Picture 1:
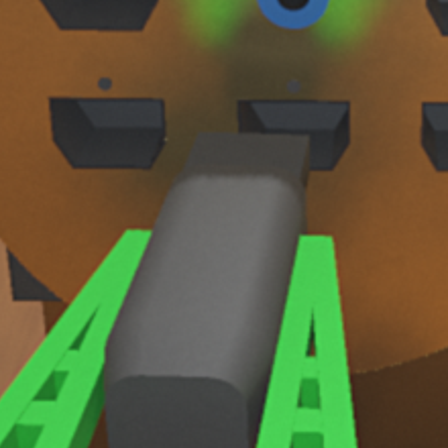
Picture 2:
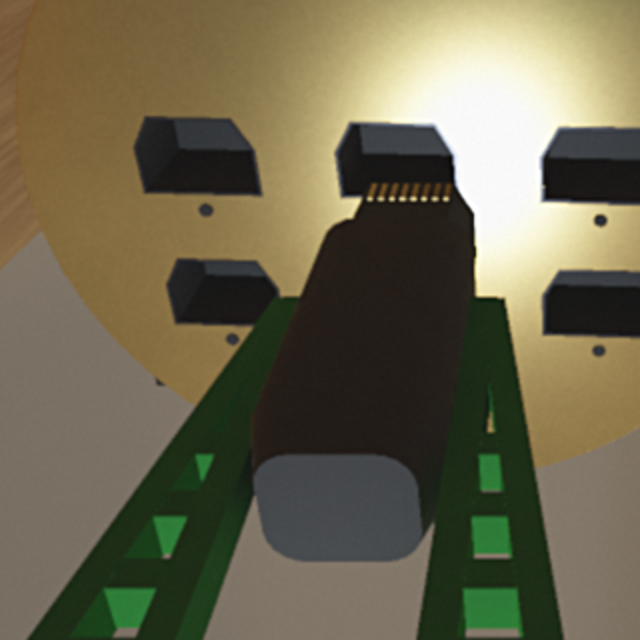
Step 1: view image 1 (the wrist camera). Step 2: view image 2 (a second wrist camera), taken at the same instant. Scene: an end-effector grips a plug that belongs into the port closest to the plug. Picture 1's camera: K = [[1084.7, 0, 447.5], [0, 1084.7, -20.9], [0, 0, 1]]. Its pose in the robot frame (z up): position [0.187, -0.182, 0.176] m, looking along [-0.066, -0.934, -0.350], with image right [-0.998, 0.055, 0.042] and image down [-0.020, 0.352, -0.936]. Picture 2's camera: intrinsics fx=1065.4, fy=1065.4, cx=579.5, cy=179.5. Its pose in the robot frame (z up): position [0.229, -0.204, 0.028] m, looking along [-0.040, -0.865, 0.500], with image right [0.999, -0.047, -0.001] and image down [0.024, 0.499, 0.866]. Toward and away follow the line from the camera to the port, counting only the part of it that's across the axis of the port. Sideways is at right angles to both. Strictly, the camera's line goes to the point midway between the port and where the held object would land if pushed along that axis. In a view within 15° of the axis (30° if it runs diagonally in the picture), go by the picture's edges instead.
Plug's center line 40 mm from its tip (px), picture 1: x=194, y=369
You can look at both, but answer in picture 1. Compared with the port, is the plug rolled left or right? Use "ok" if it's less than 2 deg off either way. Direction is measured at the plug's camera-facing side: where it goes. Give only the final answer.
ok
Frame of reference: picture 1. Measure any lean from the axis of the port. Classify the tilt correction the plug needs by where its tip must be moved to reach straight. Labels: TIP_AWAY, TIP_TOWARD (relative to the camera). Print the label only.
TIP_AWAY
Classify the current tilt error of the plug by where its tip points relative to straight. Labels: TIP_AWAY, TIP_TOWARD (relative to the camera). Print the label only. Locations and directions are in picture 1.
TIP_TOWARD
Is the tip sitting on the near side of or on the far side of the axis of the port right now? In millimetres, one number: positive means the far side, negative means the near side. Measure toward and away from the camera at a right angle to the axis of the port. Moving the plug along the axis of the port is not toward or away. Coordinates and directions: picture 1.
-1
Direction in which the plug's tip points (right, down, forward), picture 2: [0.00, -0.48, 0.88]
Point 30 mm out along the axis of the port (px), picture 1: x=275, y=254
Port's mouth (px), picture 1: x=294, y=135
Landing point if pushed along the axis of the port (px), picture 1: x=263, y=125
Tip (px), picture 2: x=415, y=218
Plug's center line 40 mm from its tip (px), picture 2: x=356, y=444
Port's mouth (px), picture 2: x=396, y=161
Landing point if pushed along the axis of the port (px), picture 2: x=431, y=172
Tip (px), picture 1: x=255, y=165
